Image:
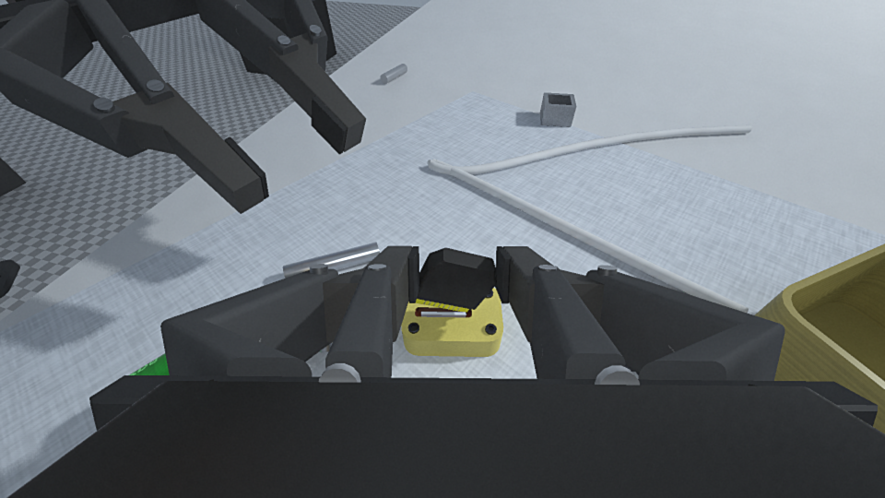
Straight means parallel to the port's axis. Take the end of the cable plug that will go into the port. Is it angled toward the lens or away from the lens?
Away from the lens

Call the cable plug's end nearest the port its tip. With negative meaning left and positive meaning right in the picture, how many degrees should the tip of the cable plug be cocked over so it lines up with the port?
19°

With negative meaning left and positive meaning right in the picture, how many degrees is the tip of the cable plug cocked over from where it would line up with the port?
-19°

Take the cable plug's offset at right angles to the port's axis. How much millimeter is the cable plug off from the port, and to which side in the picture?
1.2 mm to the left
